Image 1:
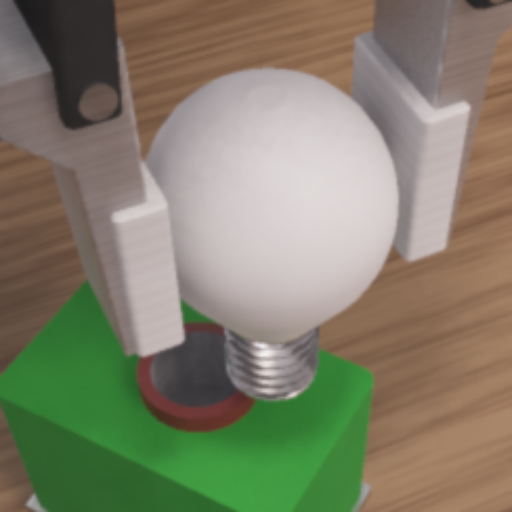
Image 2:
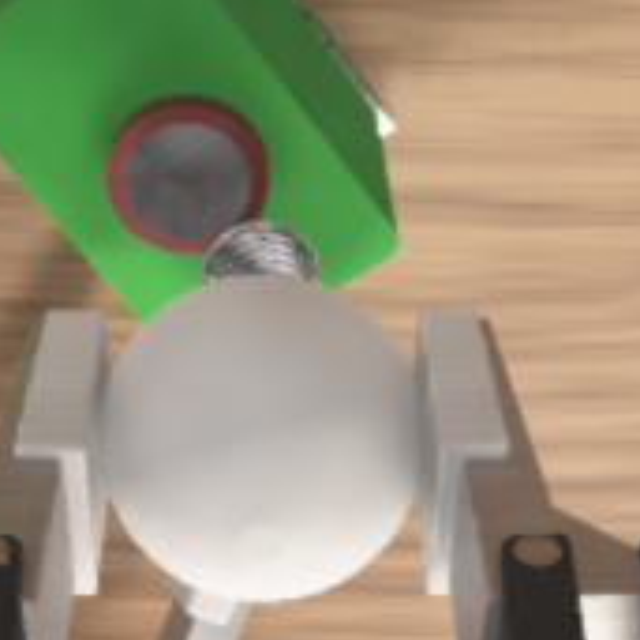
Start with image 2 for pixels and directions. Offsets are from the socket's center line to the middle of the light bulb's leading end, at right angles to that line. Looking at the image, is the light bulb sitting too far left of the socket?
No
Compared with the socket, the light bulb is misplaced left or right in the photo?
Right
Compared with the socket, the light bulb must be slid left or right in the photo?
Left
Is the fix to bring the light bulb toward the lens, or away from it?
Toward the lens, 9.9 mm.
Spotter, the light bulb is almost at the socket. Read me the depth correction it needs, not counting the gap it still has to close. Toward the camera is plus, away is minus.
+9.9 mm
